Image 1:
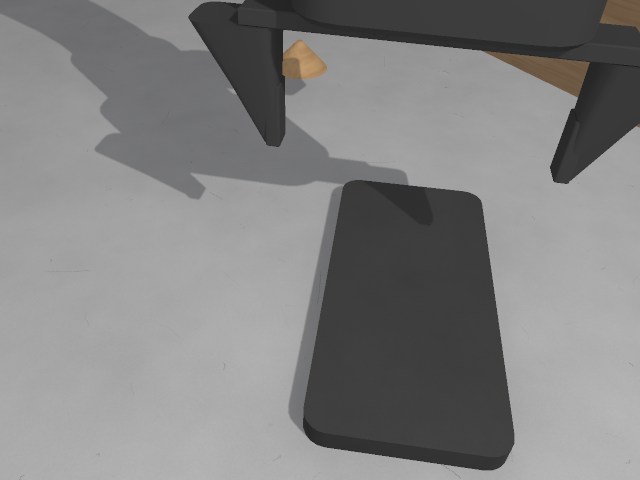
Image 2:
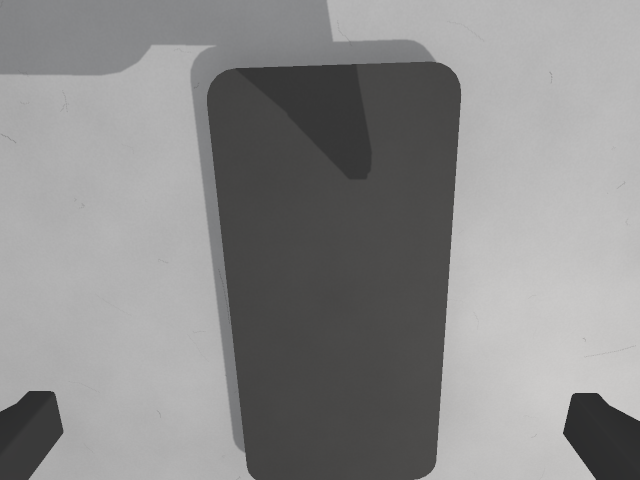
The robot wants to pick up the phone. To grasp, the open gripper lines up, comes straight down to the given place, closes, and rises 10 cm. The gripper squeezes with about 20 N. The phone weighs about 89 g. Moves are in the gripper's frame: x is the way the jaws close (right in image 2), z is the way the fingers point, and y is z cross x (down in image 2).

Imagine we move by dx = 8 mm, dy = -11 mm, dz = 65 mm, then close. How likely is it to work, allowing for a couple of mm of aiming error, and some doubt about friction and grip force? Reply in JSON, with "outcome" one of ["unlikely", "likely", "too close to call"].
{"outcome": "likely"}
